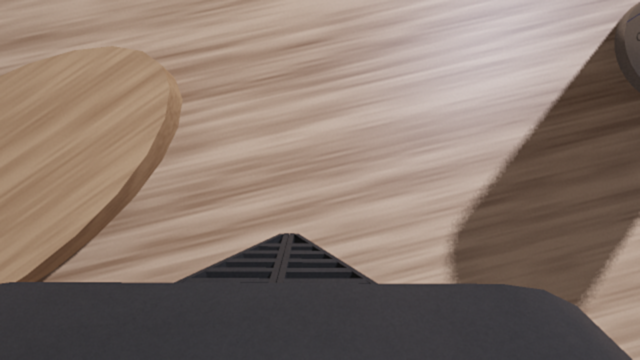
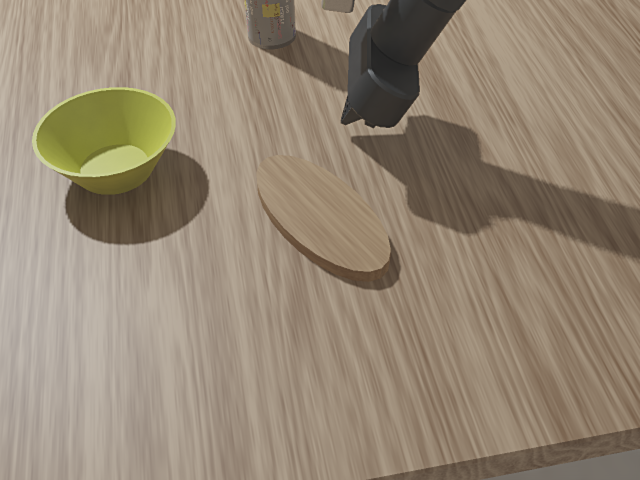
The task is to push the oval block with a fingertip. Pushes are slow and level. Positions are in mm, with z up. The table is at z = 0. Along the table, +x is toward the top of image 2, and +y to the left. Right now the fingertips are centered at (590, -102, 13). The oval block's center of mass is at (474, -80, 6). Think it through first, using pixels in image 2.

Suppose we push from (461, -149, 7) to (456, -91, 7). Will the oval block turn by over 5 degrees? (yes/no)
Center of mass: (320, 214)
Path: (402, 222) to (333, 228)
Looking along the push, its line passes 19 mm left of the center of mass.
Pushing on the left turns it clockwise.
Answer: yes
